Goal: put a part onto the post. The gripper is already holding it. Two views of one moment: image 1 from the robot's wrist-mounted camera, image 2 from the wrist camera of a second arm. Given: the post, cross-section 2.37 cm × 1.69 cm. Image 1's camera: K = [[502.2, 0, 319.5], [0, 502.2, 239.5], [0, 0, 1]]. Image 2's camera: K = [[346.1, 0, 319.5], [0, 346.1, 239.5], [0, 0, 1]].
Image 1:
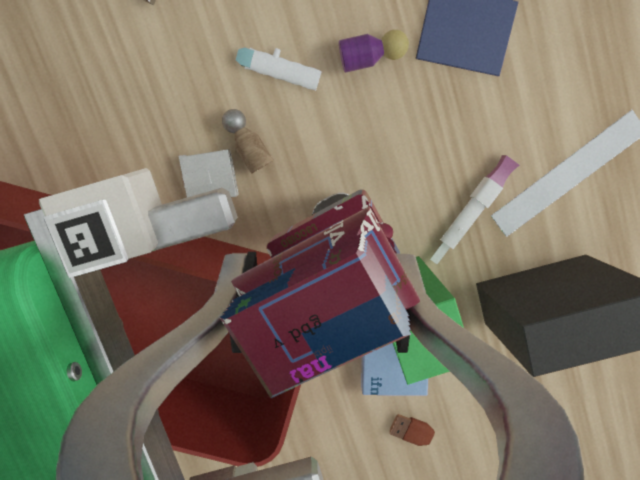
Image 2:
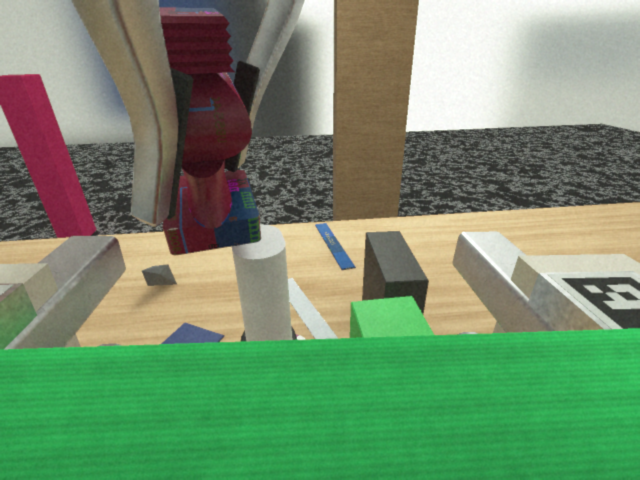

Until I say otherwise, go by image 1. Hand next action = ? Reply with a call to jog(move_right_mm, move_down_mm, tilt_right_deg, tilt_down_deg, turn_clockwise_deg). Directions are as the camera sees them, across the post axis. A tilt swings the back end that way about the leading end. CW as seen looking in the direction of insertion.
jog(4.4, 11.8, 7, -4, 2)
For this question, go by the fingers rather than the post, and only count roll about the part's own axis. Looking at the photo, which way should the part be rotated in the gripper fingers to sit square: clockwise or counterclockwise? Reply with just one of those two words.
clockwise
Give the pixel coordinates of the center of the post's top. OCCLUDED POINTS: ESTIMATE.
[349, 280]
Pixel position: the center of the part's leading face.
[337, 249]
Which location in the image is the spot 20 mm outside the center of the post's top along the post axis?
[353, 300]
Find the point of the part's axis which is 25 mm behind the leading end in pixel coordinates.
[328, 277]
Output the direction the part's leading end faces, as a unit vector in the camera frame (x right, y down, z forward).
[0.12, -0.26, 0.96]
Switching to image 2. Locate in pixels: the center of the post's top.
[257, 240]
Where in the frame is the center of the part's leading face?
[213, 219]
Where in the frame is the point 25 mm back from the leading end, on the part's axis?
[199, 140]
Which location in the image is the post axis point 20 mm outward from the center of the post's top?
[250, 181]
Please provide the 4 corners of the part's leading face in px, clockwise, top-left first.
[172, 200], [246, 191], [262, 242], [169, 257]
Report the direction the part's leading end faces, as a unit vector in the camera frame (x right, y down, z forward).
[-0.02, 0.81, 0.59]
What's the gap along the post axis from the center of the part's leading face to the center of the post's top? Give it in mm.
9 mm
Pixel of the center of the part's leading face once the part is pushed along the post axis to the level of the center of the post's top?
[218, 243]
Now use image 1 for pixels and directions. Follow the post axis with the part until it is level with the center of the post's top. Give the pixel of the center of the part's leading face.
[336, 243]
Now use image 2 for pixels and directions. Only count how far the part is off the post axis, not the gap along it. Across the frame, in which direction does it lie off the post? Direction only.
left
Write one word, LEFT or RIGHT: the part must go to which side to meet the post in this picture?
RIGHT
